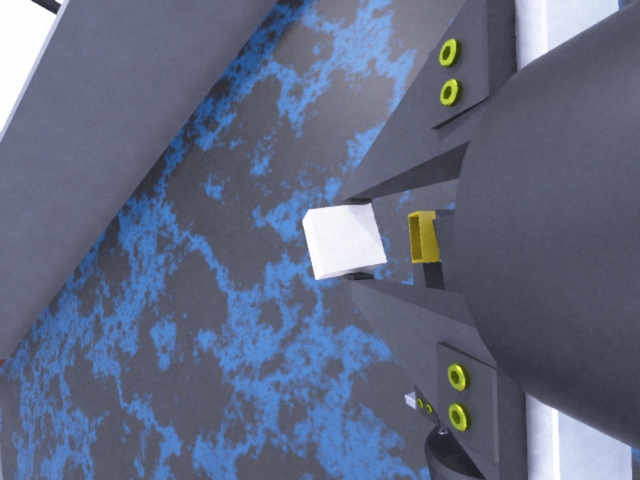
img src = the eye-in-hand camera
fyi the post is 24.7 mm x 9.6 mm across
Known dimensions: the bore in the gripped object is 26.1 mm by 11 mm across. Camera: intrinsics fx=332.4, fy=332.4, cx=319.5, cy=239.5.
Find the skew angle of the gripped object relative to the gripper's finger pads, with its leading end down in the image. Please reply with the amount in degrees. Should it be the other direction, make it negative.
-7
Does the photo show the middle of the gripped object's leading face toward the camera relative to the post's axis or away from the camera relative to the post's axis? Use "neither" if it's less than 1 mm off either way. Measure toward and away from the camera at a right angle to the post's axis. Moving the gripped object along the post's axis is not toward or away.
Away
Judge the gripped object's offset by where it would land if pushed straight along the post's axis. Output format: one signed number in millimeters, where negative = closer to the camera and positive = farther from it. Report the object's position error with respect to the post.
5.1
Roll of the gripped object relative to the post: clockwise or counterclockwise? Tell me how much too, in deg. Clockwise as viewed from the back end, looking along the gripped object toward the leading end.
11° counterclockwise
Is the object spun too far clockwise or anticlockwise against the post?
anticlockwise
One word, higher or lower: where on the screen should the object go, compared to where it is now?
lower
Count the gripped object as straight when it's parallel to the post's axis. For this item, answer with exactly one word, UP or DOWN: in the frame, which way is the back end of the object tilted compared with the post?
DOWN
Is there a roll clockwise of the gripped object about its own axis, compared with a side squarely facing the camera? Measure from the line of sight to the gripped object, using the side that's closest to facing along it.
No
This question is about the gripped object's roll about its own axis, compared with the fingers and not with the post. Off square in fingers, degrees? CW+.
-17°
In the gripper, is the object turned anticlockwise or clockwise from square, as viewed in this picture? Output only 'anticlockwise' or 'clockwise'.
anticlockwise
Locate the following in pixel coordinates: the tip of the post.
[415, 237]
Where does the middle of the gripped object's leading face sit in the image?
[372, 236]
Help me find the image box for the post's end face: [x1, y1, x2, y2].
[408, 210, 423, 263]
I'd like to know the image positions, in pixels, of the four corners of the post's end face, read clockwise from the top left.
[408, 214], [419, 210], [423, 262], [412, 263]
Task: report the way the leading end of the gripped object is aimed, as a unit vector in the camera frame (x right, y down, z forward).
[0.94, -0.14, 0.30]
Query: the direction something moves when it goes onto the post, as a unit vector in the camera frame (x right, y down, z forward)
[0.96, -0.02, 0.29]
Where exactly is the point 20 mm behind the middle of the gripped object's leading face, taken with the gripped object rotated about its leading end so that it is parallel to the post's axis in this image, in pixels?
[334, 236]
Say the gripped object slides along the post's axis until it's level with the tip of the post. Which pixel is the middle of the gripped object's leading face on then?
[409, 235]
